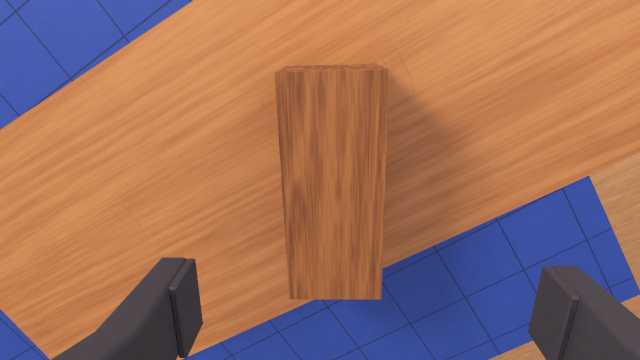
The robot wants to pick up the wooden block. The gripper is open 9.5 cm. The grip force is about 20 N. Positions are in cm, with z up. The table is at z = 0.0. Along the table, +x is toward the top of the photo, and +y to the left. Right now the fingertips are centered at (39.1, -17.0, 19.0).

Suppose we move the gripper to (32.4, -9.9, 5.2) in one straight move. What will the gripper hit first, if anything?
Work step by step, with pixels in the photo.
Path of the gripper's tip: (364, 295) to (241, 251)
Height above the table: 19.0 cm to 5.2 cm
After 16.2 cm, a finger hits the wooden block at (315, 239).
Answer: The wooden block
